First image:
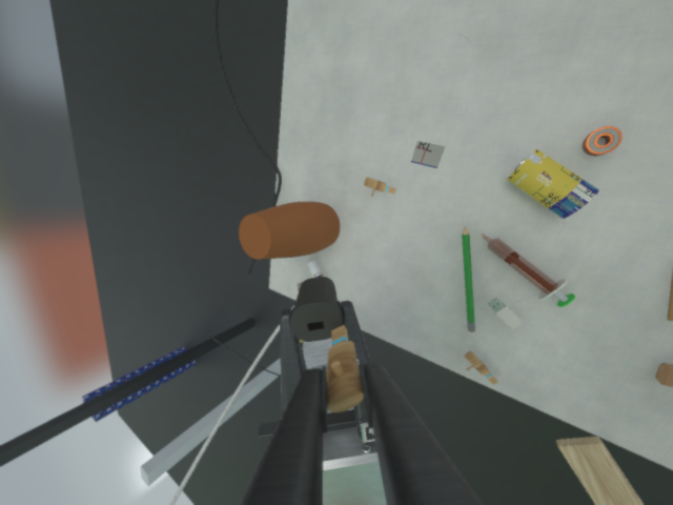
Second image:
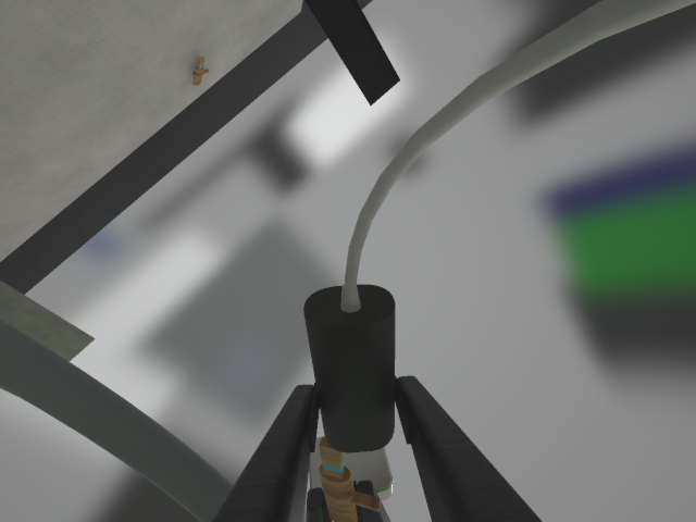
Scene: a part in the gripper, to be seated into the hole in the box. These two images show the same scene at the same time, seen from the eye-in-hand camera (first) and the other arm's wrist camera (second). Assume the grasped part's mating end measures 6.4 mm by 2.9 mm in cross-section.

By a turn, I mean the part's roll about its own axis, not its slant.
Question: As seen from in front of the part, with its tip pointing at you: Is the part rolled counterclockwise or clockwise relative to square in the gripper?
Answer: Clockwise

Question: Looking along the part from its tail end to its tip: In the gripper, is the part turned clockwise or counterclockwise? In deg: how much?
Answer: Counterclockwise, 21°

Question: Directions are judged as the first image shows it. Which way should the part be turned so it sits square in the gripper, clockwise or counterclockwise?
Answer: Clockwise

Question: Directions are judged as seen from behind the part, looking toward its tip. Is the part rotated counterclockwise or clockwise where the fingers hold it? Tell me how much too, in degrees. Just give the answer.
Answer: Counterclockwise, 21°
